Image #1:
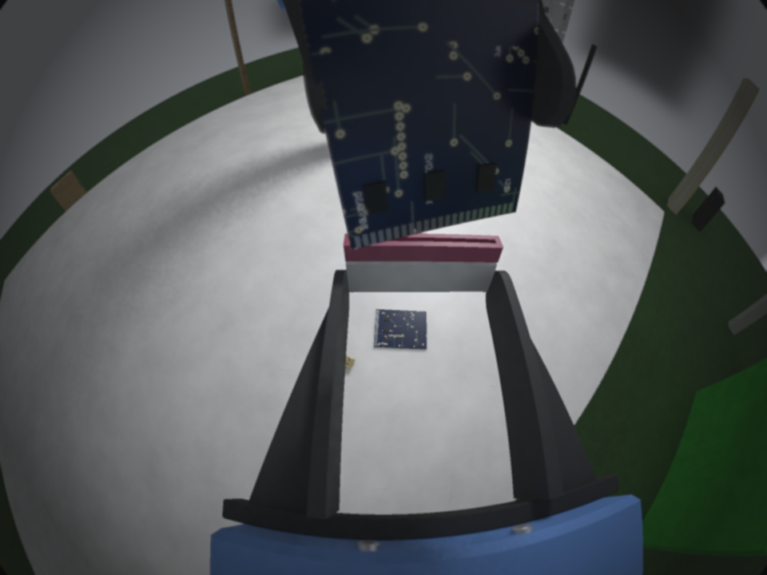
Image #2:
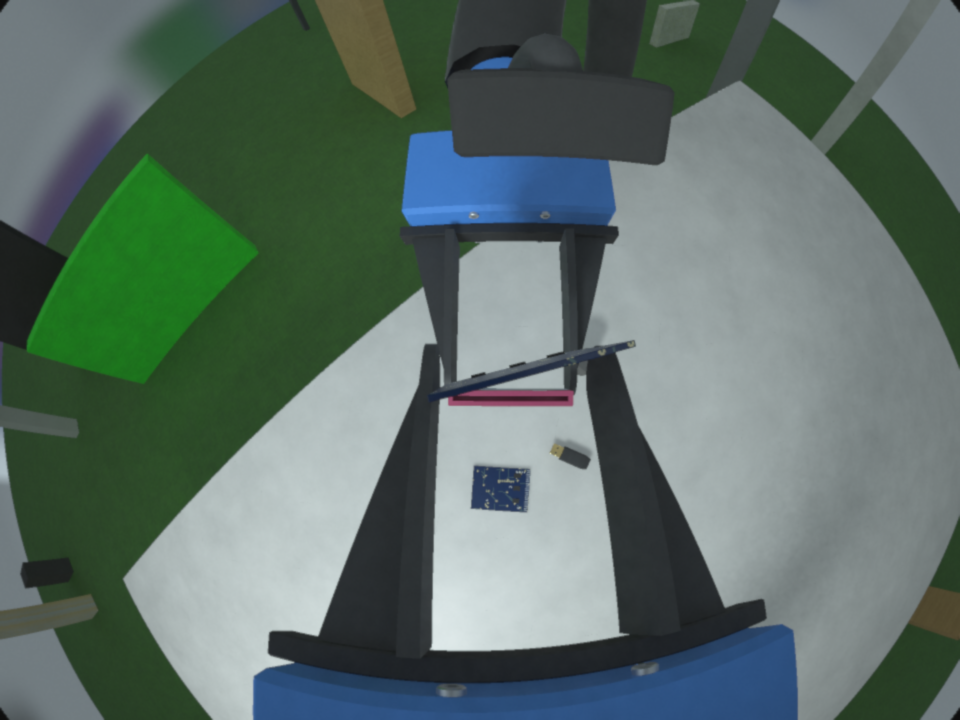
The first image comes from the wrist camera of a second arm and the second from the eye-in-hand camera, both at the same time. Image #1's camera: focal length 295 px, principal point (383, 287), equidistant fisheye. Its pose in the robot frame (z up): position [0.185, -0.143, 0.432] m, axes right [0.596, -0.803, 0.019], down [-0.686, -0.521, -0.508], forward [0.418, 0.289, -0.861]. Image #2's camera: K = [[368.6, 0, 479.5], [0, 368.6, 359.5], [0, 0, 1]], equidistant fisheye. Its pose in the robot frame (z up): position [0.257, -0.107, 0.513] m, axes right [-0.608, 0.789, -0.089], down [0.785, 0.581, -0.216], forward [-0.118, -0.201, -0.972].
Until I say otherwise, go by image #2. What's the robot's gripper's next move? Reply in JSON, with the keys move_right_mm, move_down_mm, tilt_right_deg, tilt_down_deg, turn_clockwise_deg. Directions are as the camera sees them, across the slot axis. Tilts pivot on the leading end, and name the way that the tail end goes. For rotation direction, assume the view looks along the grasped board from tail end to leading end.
{"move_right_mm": 1.3, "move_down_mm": 12.2, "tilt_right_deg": -6, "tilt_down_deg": 0, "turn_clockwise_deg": 15}
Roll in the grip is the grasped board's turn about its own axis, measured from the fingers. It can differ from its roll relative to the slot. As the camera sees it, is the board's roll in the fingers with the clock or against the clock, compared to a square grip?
against the clock
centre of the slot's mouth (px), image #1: (425, 239)
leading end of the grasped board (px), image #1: (440, 227)
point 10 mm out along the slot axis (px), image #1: (428, 214)
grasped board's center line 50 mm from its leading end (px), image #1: (437, 25)
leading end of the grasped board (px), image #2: (507, 370)
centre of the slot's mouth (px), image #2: (510, 398)
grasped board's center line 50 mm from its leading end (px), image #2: (528, 370)
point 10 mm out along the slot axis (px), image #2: (511, 400)
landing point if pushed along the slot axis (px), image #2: (507, 369)
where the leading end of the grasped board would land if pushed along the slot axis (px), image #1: (434, 265)
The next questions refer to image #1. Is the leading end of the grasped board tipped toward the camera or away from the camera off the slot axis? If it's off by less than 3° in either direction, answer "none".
none
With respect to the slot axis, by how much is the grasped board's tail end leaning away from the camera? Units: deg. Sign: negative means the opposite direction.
-1
